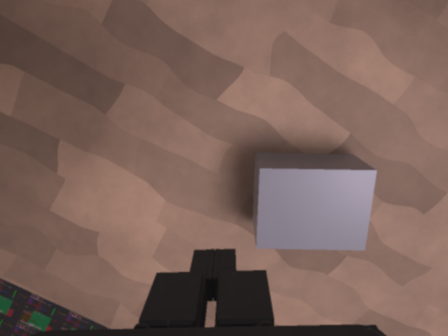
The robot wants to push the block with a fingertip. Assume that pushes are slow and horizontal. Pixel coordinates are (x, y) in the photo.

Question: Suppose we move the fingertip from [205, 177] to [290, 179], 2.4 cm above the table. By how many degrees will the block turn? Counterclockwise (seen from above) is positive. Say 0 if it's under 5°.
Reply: -14
